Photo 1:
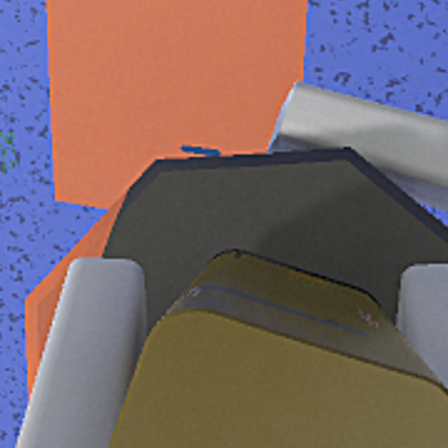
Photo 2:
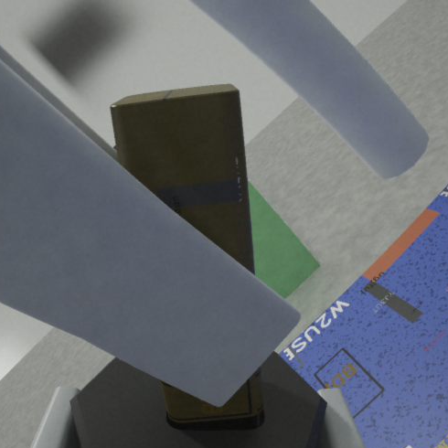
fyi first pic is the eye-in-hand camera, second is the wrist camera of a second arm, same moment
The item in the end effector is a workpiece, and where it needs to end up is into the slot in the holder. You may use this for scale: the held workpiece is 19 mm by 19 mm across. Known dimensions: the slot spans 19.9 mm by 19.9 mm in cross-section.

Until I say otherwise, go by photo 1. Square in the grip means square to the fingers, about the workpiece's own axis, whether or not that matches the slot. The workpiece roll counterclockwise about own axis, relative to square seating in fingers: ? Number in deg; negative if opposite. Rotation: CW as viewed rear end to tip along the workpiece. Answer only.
-17.6
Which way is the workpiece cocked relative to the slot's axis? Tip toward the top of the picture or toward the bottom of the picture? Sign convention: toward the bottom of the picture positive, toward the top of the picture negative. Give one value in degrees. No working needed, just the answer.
-7.4
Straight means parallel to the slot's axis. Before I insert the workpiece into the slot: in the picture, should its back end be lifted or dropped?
Lifted
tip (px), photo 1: (272, 356)
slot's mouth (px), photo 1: (273, 356)
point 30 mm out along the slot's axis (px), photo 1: (273, 359)
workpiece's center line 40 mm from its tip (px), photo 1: (269, 430)
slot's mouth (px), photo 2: (214, 398)
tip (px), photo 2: (214, 389)
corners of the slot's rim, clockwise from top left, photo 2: (170, 370), (256, 370), (266, 429), (164, 429)
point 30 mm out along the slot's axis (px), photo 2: (218, 270)
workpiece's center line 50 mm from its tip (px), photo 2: (183, 149)
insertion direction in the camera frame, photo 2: [-0.01, 0.94, 0.33]
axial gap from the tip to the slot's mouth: 2.4 mm
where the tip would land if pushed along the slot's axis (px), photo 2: (214, 398)
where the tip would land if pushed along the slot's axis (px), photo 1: (272, 356)
